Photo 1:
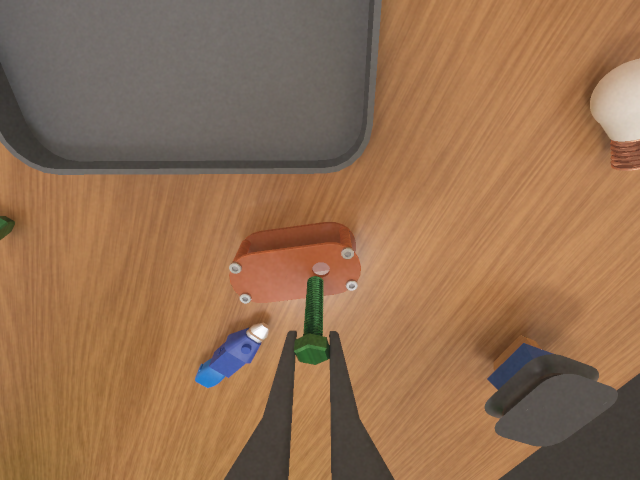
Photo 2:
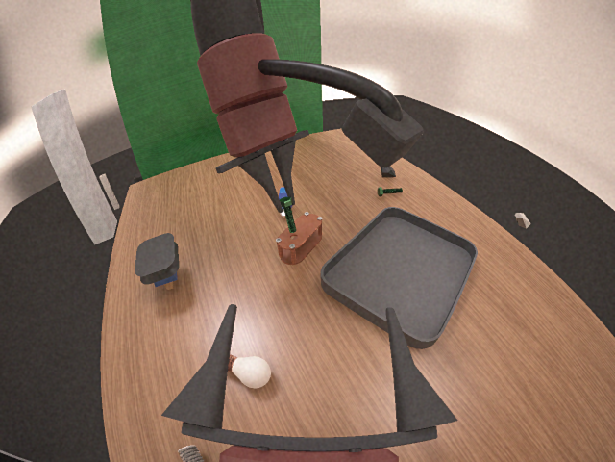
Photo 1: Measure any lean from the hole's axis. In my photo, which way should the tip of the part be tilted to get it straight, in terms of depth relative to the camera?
Away from the camera
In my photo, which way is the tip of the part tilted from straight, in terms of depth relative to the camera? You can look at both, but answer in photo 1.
Toward the camera
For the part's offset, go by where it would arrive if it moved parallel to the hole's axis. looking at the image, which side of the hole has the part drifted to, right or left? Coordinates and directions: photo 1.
left
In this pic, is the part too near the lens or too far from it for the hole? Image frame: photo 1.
Too far
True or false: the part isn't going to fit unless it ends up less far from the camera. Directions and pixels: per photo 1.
True
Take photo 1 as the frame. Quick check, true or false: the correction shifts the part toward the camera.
True
